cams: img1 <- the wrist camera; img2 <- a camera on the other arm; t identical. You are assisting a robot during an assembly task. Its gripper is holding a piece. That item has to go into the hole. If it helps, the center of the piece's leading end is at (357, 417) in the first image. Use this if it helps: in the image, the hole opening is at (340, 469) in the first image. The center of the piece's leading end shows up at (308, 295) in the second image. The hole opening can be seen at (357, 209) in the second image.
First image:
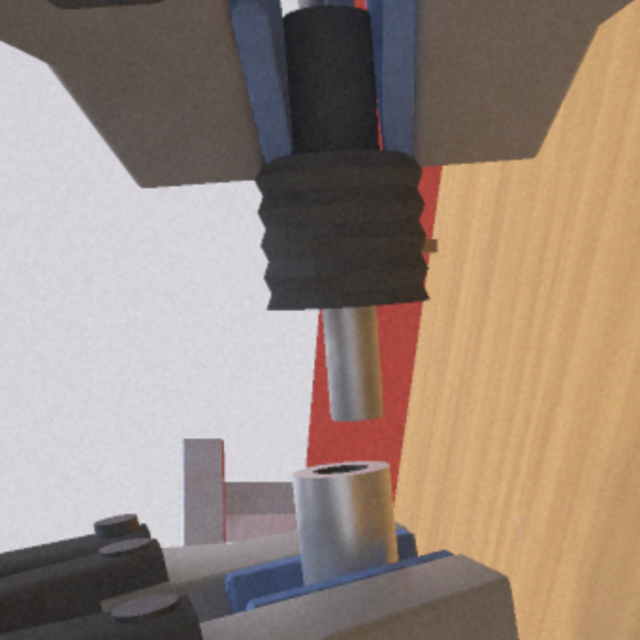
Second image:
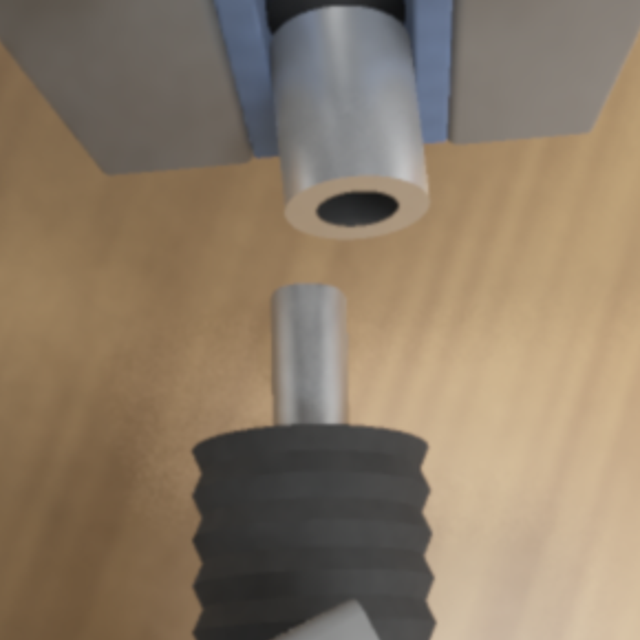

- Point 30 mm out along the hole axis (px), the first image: (302, 100)
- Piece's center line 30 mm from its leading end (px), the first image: (327, 20)
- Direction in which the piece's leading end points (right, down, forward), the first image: [0.06, 0.98, 0.21]
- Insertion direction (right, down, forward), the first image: [0.09, 0.99, 0.15]
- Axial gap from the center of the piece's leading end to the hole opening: 5 mm
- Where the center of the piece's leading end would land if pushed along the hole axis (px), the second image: (300, 221)
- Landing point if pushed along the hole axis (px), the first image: (362, 472)
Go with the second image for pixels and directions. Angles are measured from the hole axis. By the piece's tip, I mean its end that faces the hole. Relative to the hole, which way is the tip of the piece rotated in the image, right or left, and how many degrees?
Right, 4 degrees
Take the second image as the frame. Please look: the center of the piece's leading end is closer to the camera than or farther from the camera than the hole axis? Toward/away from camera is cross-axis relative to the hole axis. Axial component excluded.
Farther
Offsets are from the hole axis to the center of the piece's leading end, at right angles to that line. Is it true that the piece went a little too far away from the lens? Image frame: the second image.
Yes
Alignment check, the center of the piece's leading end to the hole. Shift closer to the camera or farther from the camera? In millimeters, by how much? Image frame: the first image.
Farther, 3 mm
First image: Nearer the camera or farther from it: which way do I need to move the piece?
Farther from it.
